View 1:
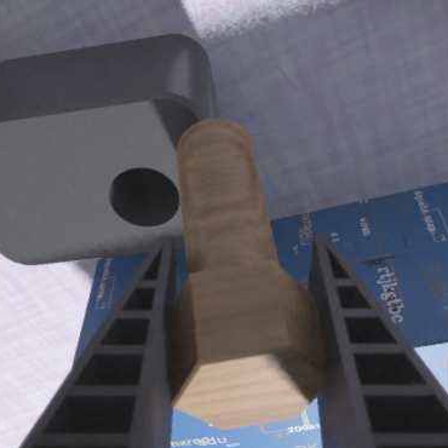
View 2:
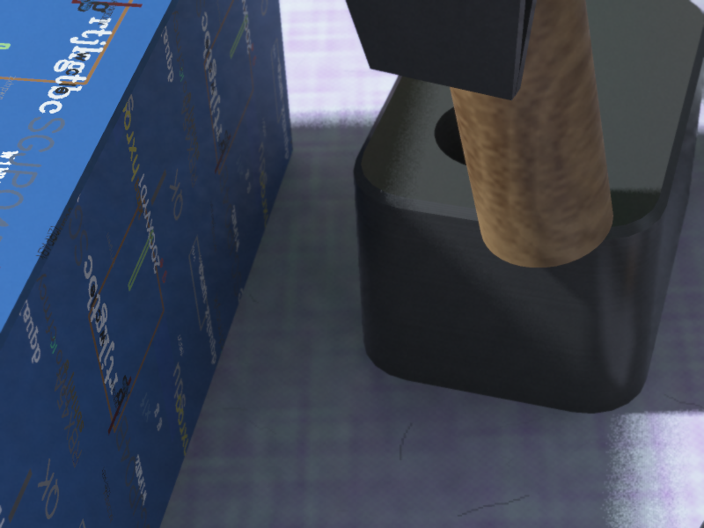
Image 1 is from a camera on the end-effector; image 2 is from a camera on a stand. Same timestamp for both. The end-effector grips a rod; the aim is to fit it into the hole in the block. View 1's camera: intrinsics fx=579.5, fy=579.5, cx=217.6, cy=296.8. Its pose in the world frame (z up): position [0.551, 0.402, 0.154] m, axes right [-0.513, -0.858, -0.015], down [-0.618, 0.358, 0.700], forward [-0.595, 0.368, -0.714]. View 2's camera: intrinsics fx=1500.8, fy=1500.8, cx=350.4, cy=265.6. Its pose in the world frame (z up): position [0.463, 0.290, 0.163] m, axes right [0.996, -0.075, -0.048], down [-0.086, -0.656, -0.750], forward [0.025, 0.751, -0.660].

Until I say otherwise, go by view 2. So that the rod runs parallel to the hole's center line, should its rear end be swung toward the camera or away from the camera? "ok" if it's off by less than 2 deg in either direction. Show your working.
If it were straight, the rod would be seen about 50° from end-on
It's seen about 47° from end-on
Its rear end leans 50 - 47 = 3° toward the camera, so its leading end points away from the camera
Answer: Away
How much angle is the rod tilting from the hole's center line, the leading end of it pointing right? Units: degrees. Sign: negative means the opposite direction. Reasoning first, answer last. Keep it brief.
Leading end at [546, 220]
20 mm back along its center line: [526, 102]
If it were straight, that would be at [552, 94]
The difference has a component of 26.2 px left
At about 8.26 px/mm, that's 26.2 / 8.26 = 3.2 mm
Its rear end leans asin(3.2 / 20) = 9° that way, so its leading end points right
Answer: 9
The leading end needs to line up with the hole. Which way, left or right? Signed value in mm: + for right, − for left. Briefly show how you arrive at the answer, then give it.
Leading end at [546, 220], hole at [495, 132]
Gap along the axis ≈ 1.6 mm
Pushed straight in, it lands at [545, 230]
Its miss has a component of 53.0 px right
Scale that way ≈ 7.33 px/mm
Offset = 53.0 / 7.33 = 7.2 mm
Answer: -7.2
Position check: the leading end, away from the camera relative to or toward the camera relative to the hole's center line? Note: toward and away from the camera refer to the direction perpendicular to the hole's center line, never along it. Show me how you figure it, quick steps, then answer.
View 2: leading end at [546, 220], hole at [495, 132]
View 1: leading end at [214, 151], hole at [144, 198]
Let g be the gap along the axis, d the offset away from view 2's camera, and s the offset to the right in view 2
s ≈ 7.2 mm
In view 2 it looks -11.4 mm out along the axis: 0.81 g + 0.59 d - 0.01 s = -11.4
In view 1 it looks 13.6 mm across the axis (right is positive): -0.83 d - 0.56 s = 13.6
Solving: g = 1.5 mm, d = -21.2 mm
Answer: Toward
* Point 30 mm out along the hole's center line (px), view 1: [129, 281]
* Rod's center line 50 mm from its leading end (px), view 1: [242, 330]
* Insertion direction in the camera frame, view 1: [0.01, -0.70, 0.71]
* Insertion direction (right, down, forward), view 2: [0.05, 0.75, 0.66]
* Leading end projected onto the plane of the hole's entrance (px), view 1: [214, 147]
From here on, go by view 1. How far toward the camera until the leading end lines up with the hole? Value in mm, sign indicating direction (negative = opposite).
-16.7
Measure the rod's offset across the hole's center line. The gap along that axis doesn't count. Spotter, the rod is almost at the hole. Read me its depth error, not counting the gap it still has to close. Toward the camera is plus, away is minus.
+16.7 mm
